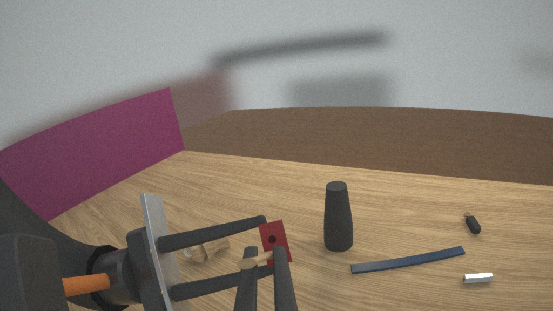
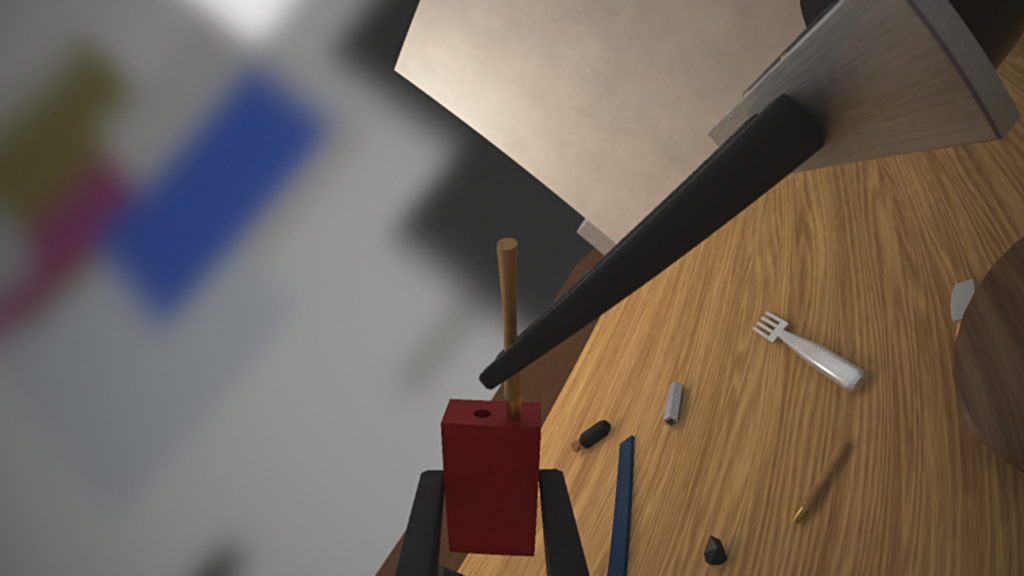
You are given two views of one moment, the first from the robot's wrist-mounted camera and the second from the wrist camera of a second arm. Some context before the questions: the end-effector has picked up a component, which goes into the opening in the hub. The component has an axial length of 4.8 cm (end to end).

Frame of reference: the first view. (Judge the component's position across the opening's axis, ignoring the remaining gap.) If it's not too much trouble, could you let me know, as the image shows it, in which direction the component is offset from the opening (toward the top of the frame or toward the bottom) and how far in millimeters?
Toward the bottom of the frame, 9 mm

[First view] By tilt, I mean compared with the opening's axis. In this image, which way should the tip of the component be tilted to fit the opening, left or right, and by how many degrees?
Left, 11 degrees

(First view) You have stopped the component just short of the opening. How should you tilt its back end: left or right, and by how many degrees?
Right, 11°
